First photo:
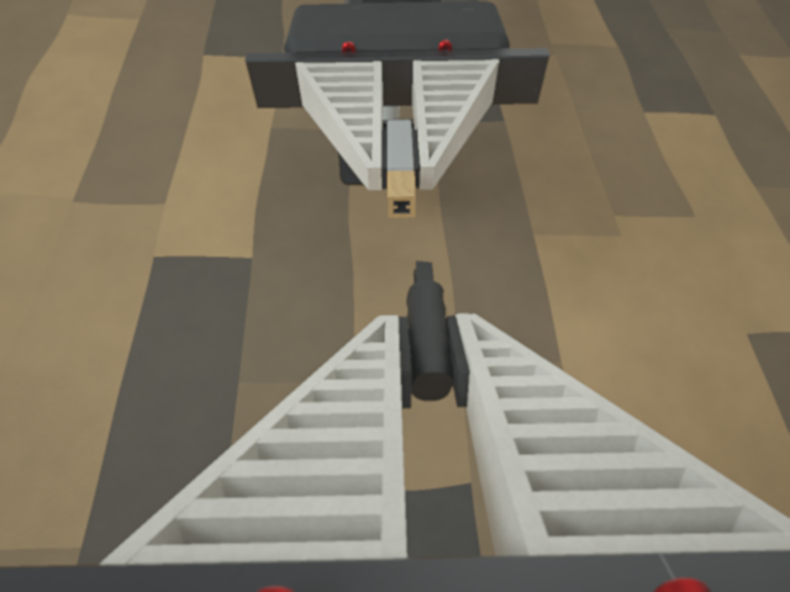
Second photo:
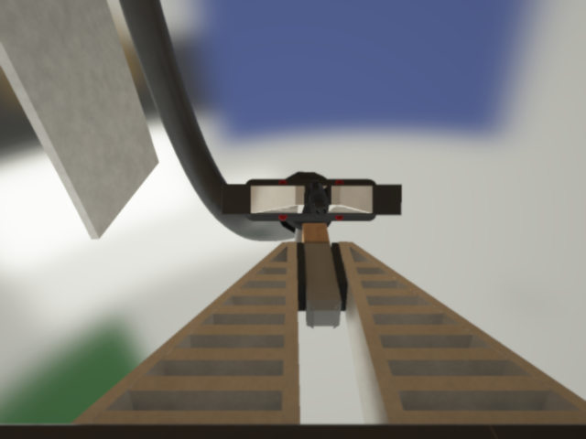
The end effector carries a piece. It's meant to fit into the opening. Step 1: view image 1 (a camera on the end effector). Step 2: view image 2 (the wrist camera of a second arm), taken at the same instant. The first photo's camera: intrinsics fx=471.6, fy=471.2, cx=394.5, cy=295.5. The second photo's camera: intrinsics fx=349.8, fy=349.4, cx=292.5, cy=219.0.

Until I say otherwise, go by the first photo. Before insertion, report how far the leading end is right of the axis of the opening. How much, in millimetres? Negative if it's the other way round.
+4.4

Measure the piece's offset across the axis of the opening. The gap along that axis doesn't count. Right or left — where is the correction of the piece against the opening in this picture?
Left

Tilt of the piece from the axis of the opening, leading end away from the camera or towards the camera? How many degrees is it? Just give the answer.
Away, 8°

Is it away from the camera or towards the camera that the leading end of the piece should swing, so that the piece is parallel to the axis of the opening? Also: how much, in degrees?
Towards, 8°

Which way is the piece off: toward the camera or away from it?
Toward the camera, 3.9 mm.

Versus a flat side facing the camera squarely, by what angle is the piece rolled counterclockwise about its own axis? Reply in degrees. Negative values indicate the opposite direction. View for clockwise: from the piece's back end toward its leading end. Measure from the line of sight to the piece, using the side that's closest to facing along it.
-14

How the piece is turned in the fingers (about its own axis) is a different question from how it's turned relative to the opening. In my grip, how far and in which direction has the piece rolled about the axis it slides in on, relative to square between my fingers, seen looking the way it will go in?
9° clockwise

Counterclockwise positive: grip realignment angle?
+9°
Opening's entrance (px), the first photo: (401, 207)
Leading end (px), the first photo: (422, 267)
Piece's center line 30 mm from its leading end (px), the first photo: (430, 371)
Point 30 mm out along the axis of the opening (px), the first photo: (404, 293)
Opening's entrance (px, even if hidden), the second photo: (314, 234)
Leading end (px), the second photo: (321, 211)
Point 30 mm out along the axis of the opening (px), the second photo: (310, 197)
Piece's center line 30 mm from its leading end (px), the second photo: (316, 193)
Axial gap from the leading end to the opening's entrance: 25.6 mm
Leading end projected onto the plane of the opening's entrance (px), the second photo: (327, 245)
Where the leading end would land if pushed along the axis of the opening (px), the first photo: (417, 195)
